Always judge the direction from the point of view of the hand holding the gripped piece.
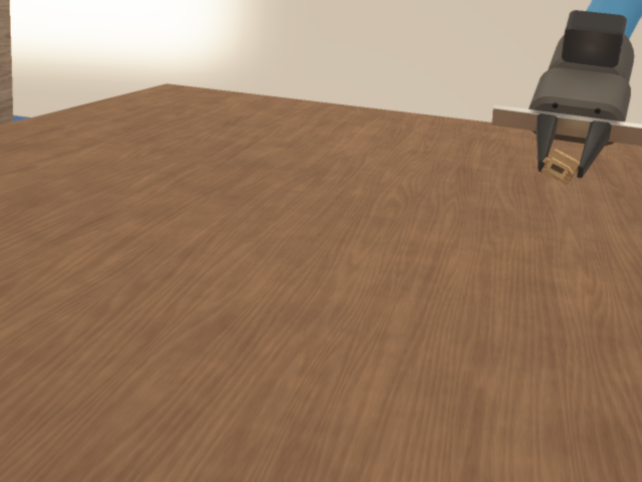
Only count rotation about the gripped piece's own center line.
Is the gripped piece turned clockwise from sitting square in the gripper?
no
